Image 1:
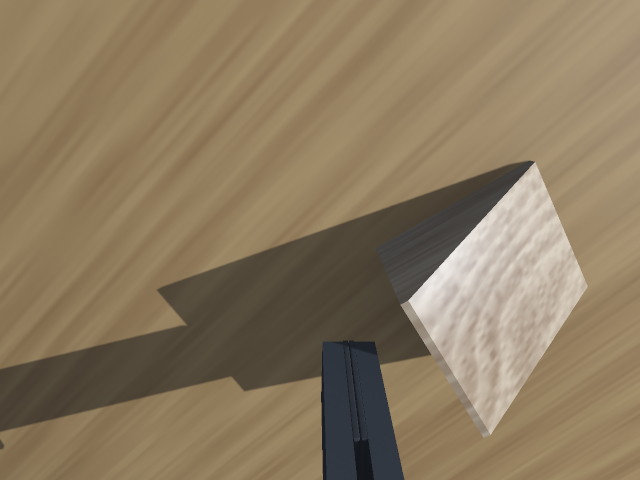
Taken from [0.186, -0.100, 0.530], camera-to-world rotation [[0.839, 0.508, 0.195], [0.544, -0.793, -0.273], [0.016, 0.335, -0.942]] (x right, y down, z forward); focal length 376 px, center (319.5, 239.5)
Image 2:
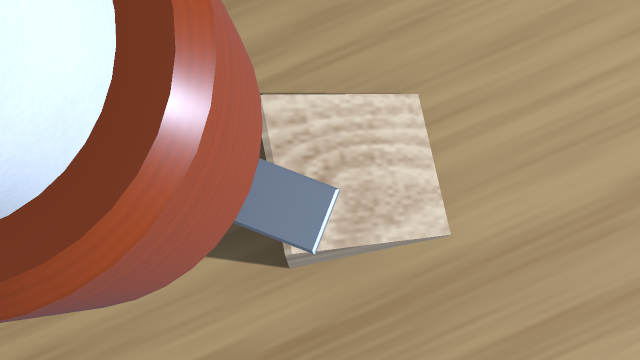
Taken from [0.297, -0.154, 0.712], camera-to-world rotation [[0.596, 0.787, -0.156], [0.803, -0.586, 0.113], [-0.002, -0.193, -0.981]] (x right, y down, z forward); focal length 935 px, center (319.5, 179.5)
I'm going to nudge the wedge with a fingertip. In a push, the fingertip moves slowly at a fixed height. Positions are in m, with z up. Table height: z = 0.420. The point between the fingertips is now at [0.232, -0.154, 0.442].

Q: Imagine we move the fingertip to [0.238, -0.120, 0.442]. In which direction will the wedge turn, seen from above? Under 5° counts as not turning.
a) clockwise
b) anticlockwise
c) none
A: a
